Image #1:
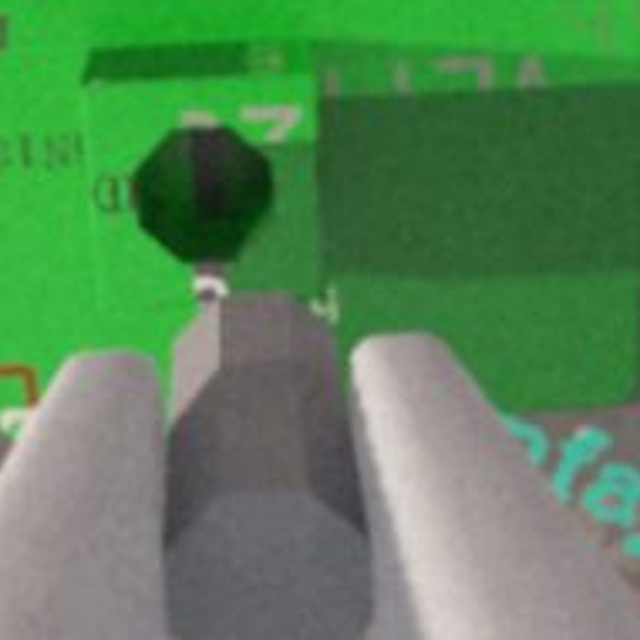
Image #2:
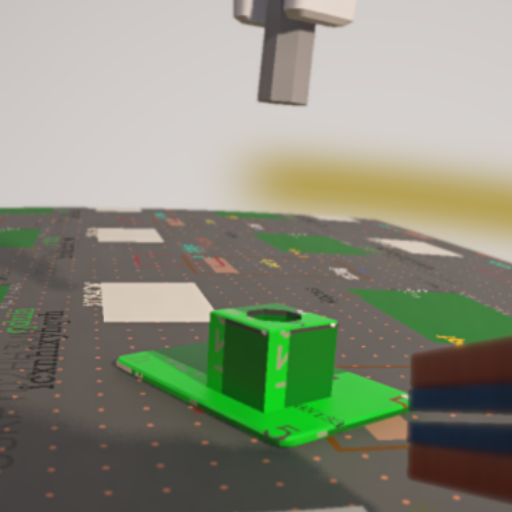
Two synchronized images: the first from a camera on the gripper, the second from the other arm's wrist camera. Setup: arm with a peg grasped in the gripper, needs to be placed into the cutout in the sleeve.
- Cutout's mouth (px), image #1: [205, 195]
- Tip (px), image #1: [256, 370]
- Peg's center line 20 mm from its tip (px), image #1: [264, 502]
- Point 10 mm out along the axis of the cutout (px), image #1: [204, 229]
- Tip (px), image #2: [282, 103]
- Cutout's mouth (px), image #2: [274, 315]
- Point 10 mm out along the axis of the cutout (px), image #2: [277, 265]
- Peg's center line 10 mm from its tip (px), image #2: [287, 52]
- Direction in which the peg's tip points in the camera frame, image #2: [-0.11, 0.94, 0.33]
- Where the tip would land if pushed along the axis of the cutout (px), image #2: [264, 311]
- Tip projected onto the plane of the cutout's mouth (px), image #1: [247, 196]
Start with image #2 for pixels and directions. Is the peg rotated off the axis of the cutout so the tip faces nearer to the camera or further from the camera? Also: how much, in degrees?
0 degrees
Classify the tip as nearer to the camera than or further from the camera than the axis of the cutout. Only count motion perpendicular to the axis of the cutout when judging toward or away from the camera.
Further
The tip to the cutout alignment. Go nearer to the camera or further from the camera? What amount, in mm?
Nearer, 3 mm
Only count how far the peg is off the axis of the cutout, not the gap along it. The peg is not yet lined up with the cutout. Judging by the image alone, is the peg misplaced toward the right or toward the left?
Toward the left
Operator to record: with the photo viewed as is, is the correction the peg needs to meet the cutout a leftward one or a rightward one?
Rightward
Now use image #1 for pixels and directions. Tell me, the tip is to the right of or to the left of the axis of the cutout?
Right
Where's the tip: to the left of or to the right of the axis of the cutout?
Right
